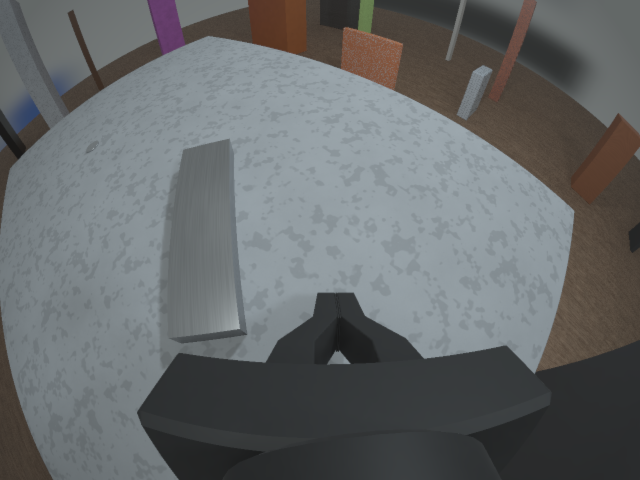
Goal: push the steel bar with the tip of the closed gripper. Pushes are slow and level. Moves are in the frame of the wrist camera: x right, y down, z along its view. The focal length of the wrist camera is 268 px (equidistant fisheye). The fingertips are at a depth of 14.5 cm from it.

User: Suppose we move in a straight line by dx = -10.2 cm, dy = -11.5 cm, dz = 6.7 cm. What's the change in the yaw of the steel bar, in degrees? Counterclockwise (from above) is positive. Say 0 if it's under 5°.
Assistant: 14

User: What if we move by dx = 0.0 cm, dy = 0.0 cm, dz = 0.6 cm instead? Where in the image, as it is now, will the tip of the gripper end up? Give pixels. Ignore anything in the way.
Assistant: (334, 306)
